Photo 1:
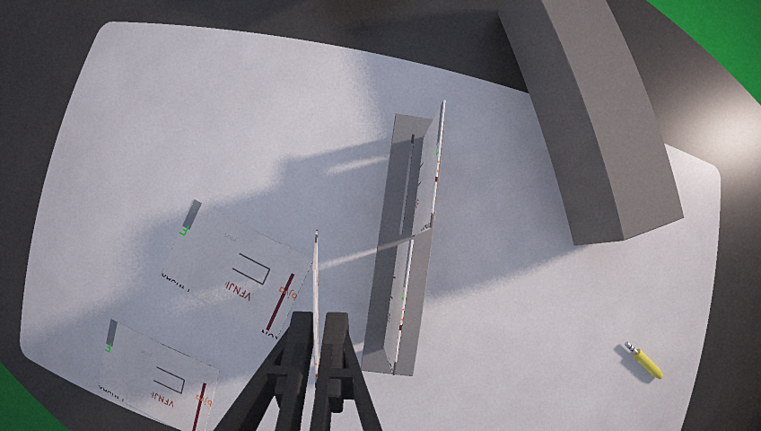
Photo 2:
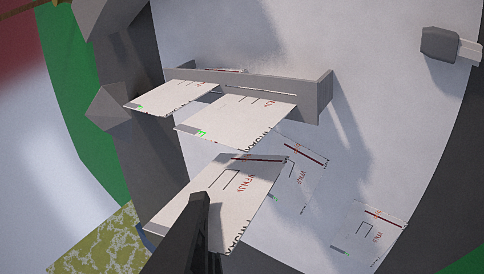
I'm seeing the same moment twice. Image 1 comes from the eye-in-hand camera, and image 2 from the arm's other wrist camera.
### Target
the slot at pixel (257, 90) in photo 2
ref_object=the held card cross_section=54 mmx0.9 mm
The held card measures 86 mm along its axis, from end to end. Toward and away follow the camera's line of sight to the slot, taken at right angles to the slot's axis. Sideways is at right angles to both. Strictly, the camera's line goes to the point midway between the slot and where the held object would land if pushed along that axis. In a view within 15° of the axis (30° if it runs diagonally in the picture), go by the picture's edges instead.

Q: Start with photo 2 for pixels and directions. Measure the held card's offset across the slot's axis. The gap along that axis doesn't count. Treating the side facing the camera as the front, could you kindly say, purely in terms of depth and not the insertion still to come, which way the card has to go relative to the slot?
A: Toward the front
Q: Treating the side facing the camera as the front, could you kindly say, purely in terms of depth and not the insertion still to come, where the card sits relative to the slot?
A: Behind it
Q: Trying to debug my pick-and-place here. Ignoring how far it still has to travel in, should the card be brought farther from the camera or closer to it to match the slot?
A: Closer
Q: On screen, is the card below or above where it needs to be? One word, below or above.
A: below
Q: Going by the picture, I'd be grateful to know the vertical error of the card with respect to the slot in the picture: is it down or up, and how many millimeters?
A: Down, 31 mm
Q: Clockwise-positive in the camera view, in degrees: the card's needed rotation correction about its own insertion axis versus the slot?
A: 8°
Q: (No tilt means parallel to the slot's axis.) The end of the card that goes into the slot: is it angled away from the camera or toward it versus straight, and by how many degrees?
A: Away from the camera, 13°
